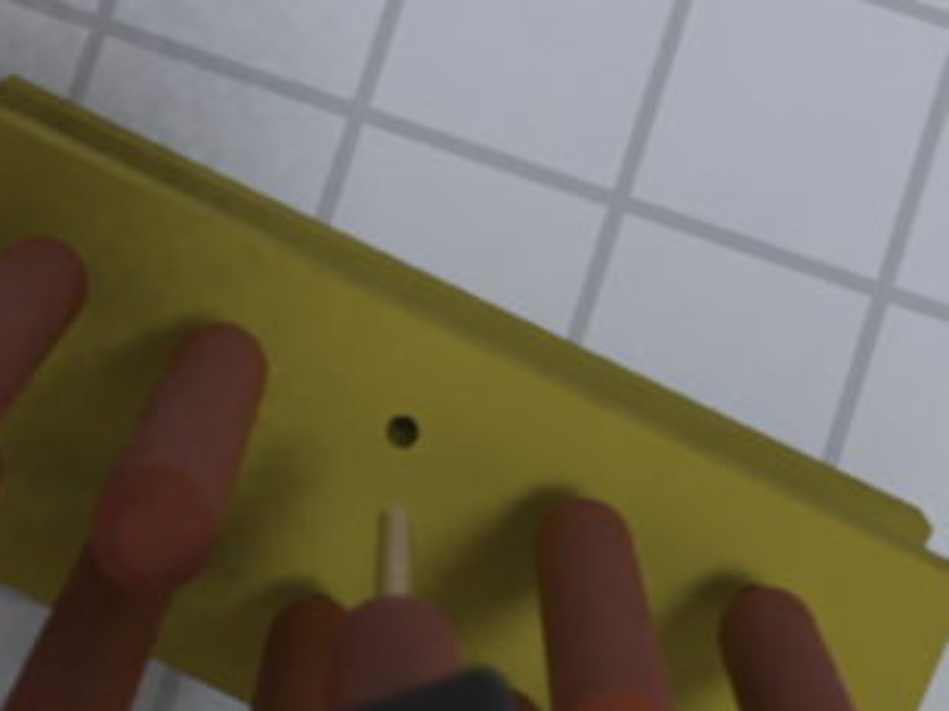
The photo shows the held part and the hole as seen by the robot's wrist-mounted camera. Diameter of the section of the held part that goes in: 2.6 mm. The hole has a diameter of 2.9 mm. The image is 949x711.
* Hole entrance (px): (402, 431)
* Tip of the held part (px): (394, 504)
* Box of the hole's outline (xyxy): [386, 415, 418, 448]
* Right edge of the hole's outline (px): (418, 431)
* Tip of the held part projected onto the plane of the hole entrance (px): (404, 389)
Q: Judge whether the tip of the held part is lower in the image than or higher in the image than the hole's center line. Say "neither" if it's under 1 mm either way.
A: Higher
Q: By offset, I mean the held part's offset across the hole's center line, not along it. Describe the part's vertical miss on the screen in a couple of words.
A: Too far up
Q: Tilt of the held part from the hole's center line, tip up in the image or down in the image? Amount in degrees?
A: 5 degrees up
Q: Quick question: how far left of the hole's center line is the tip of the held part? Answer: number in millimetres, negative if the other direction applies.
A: -0.2
